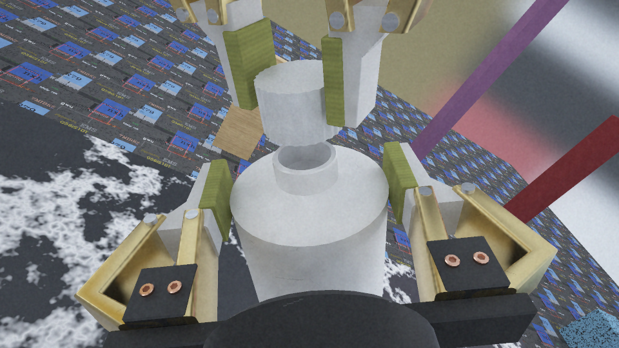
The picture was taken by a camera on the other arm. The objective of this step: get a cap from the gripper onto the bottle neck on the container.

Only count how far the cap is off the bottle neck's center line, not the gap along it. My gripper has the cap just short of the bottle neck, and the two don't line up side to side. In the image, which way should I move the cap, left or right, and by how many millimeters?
Left, 1 mm
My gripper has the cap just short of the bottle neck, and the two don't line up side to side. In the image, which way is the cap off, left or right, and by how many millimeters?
Right, 1 mm
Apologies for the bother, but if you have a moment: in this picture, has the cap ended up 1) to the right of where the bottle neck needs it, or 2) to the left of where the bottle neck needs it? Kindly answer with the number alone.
1
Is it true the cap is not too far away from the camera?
No
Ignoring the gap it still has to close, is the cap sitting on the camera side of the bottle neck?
No
